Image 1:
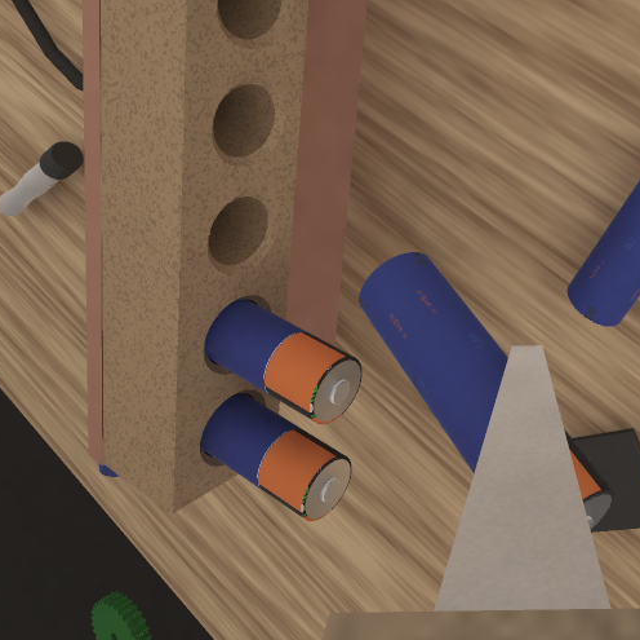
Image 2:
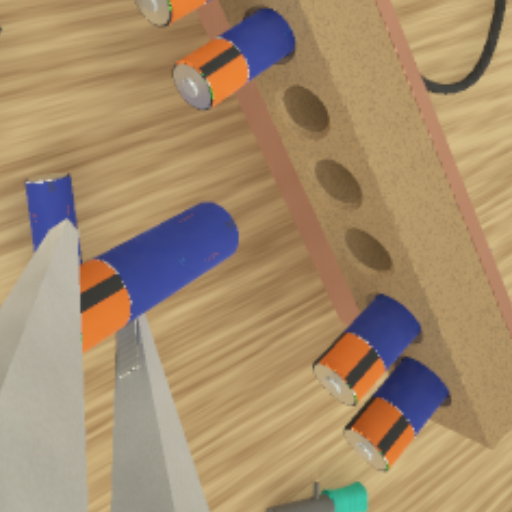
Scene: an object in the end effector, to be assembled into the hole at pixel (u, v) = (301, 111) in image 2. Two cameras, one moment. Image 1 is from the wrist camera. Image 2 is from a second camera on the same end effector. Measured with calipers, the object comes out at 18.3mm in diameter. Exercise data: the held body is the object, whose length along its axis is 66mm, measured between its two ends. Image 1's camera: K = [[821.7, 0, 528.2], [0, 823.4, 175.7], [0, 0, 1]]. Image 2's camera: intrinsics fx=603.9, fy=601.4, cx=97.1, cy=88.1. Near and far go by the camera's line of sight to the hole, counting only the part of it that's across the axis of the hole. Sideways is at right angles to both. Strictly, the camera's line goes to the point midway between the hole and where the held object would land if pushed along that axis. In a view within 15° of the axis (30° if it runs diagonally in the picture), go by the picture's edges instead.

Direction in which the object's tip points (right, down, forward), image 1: [-0.58, -0.58, 0.57]
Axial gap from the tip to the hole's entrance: 0.0566 m
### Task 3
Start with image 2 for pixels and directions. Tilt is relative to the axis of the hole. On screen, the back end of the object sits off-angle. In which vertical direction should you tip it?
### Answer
Down
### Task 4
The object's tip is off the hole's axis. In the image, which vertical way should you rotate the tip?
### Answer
Up
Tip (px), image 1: (395, 283)
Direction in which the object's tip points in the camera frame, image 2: [0.71, -0.18, 0.68]
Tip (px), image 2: (214, 229)
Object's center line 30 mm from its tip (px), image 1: (468, 382)
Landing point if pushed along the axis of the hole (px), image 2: (327, 136)
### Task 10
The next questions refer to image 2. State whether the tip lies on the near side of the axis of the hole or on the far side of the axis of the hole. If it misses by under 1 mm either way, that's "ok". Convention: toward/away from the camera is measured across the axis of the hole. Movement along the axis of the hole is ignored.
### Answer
Near side
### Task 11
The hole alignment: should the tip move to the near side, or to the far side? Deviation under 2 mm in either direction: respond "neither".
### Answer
neither
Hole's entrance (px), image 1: (244, 233)
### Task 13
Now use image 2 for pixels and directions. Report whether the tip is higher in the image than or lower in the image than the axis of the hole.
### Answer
Lower
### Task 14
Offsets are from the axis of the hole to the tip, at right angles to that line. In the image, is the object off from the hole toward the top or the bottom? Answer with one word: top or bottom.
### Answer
bottom
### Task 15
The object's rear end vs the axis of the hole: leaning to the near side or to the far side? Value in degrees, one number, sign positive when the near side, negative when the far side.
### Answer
23
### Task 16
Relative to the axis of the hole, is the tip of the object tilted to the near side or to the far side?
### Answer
Far side
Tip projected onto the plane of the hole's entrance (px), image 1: (224, 203)
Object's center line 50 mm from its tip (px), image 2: (99, 296)
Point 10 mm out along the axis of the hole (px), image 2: (283, 125)
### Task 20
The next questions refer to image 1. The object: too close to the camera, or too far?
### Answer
Too close
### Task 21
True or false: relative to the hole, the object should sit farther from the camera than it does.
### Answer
True
